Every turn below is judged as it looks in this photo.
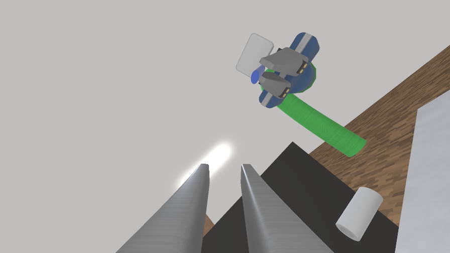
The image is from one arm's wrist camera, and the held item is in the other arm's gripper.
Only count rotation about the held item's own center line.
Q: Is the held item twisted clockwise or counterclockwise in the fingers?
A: Counterclockwise
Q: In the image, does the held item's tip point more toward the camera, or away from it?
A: Toward
